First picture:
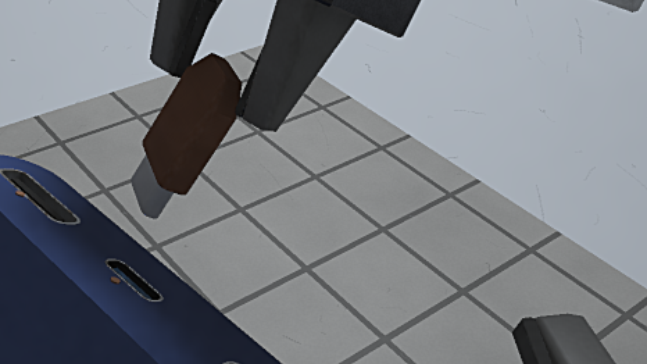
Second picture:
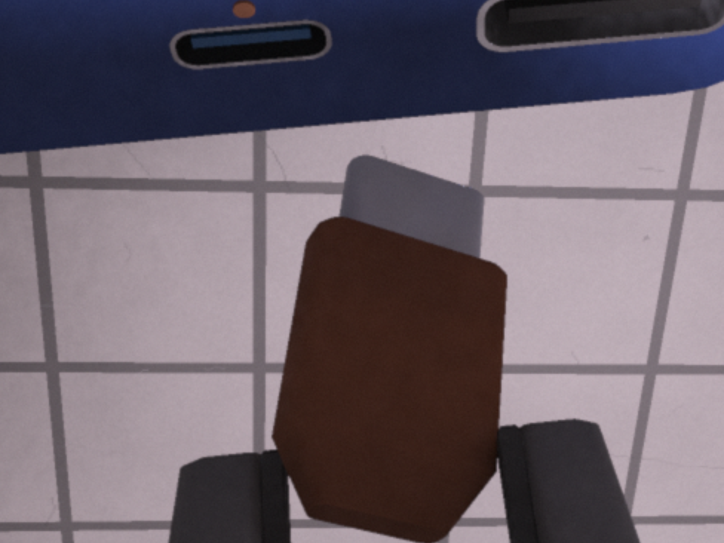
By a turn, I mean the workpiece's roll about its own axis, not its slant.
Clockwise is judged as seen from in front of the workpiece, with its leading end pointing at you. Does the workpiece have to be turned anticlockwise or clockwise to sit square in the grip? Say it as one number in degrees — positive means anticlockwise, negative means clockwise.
-24
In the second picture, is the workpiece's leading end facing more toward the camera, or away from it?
Away
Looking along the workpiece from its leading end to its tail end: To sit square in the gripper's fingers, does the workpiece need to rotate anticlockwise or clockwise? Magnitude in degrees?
Clockwise, 24 deg
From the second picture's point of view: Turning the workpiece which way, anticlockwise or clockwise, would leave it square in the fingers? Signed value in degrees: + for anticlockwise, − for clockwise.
24
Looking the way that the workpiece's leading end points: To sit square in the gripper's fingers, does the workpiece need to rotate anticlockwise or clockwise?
Anticlockwise
